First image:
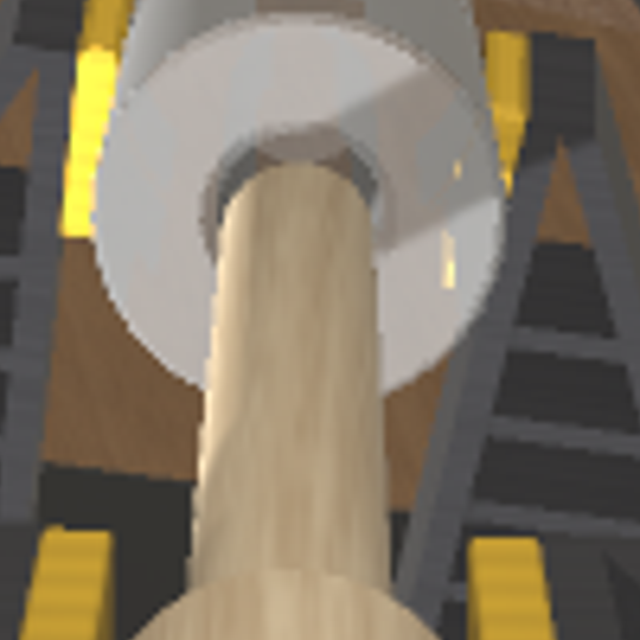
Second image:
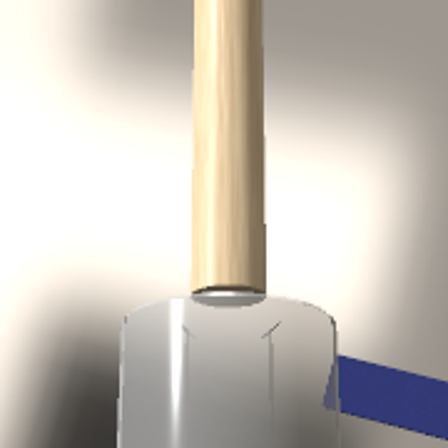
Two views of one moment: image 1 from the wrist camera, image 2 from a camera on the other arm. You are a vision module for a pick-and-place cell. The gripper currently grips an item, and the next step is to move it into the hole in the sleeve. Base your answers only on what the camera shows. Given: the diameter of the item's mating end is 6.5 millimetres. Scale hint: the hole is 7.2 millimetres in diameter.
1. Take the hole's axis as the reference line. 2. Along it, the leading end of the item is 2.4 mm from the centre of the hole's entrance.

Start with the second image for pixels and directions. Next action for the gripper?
It's lined up and straight, so push it straight in.
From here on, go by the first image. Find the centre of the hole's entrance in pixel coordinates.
(299, 217)
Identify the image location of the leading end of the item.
(297, 236)
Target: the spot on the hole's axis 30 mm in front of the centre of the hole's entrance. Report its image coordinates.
(292, 519)
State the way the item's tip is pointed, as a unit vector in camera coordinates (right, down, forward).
[0.00, -0.13, 0.99]
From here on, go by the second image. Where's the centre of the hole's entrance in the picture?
(228, 323)
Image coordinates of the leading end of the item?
(228, 296)
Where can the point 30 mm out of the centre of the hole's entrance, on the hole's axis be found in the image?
(228, 15)
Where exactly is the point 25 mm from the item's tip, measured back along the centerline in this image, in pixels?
(228, 39)
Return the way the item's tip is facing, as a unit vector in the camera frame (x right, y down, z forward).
[0.00, 0.92, -0.38]
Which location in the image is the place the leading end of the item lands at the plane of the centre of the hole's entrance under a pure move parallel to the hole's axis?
(228, 323)
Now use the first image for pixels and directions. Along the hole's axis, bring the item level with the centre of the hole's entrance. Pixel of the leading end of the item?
(298, 217)
